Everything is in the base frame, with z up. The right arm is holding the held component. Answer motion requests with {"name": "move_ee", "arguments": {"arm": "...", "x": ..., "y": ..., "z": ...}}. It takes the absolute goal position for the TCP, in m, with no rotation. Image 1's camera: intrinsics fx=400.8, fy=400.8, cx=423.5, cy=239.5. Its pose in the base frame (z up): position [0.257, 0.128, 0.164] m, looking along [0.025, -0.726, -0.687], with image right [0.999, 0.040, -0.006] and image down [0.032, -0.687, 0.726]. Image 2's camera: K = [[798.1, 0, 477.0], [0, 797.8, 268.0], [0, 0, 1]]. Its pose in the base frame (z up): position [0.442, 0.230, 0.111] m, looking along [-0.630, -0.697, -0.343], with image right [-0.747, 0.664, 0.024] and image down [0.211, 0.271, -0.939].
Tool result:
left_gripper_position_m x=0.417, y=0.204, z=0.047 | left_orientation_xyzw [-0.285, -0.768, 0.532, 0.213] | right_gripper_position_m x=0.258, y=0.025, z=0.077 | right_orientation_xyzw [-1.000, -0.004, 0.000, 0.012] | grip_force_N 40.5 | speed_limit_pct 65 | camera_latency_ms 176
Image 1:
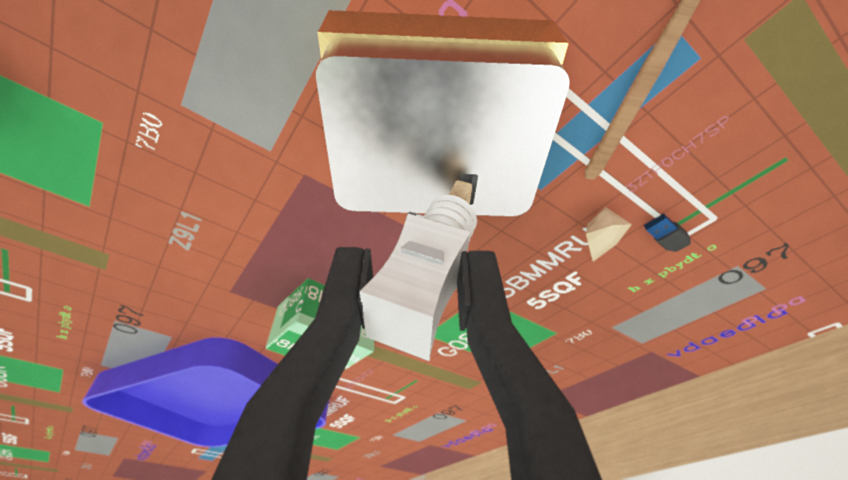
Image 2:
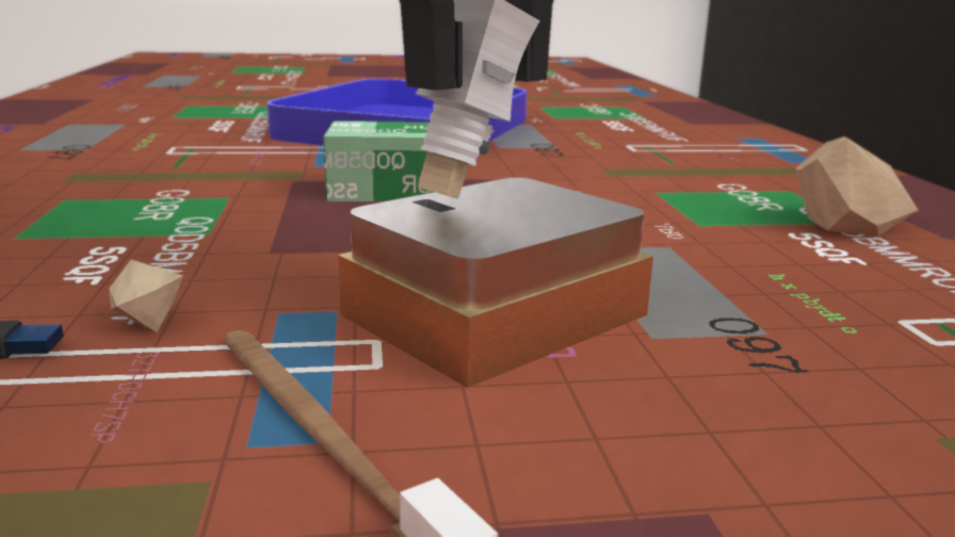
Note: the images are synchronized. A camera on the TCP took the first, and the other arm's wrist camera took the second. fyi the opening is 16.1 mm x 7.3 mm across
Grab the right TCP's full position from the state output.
x=0.258, y=0.025, z=0.077
